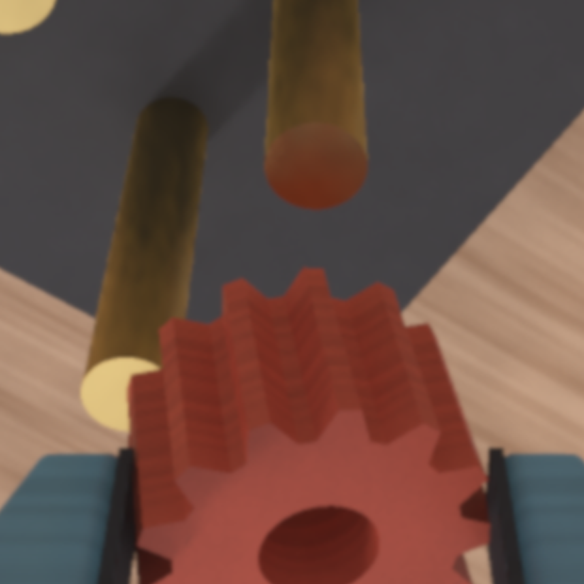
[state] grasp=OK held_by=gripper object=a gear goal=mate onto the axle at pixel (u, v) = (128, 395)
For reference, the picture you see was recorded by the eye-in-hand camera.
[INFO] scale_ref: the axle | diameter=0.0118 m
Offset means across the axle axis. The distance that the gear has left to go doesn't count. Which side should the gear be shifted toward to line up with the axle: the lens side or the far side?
the far side
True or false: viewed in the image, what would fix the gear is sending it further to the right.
False
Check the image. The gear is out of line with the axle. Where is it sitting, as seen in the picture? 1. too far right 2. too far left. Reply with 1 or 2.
1
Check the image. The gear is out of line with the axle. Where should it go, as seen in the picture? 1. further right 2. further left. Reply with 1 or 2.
2
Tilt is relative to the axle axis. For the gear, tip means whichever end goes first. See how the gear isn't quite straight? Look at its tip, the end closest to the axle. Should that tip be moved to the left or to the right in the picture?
Right
